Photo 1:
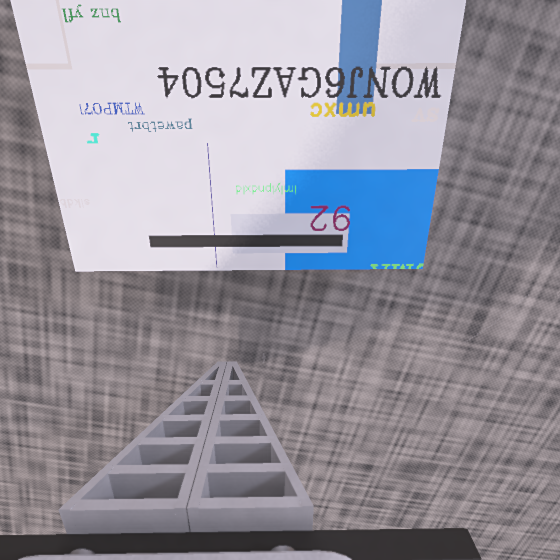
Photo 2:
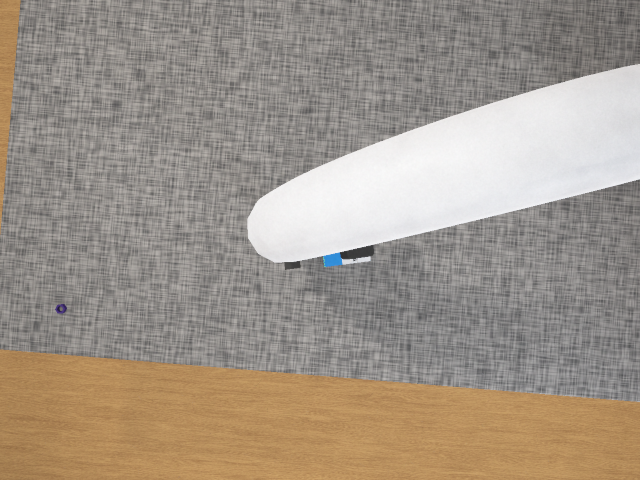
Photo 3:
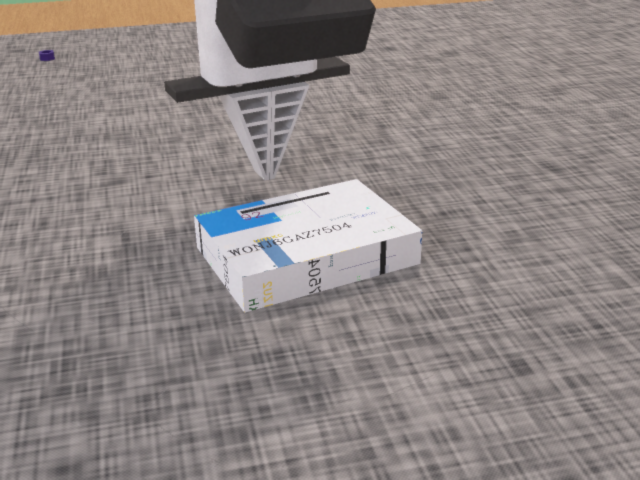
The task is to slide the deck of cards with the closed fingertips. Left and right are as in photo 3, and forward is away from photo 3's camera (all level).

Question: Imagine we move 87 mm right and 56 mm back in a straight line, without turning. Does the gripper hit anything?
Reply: Yes
